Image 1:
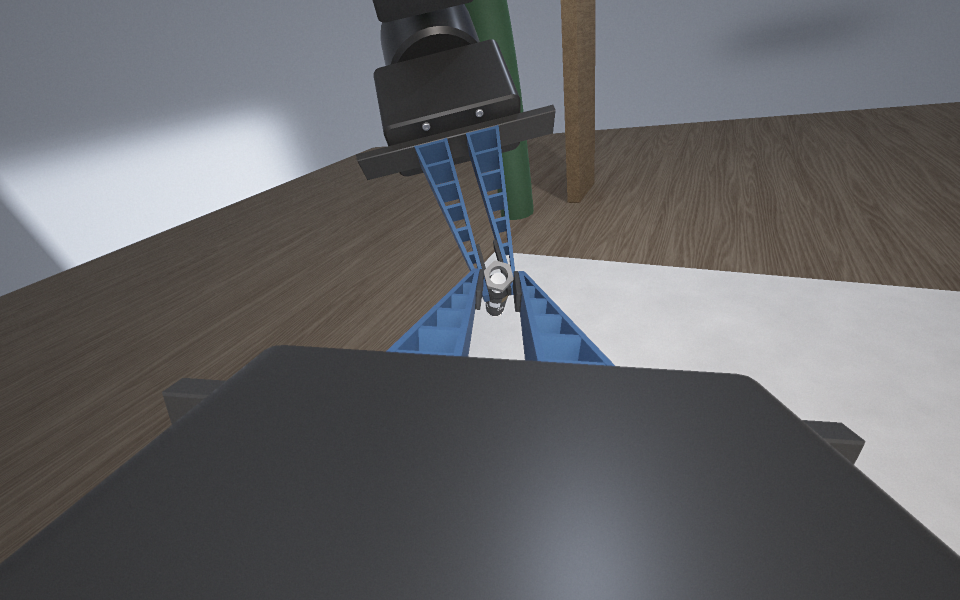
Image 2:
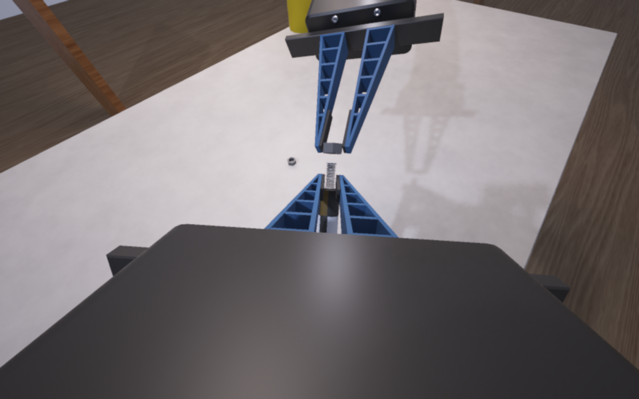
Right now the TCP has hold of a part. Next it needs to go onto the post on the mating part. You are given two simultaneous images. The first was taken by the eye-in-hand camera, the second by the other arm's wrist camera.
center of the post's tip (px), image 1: (498, 279)
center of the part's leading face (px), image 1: (498, 277)
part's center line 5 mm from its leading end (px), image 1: (498, 275)
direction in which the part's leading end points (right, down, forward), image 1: [0.04, 0.14, 0.99]
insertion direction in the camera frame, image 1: [0.04, 0.14, 0.99]
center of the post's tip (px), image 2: (331, 162)
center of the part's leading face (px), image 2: (332, 153)
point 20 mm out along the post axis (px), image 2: (333, 133)
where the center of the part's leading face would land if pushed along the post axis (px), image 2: (331, 162)
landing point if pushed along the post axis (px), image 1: (498, 280)
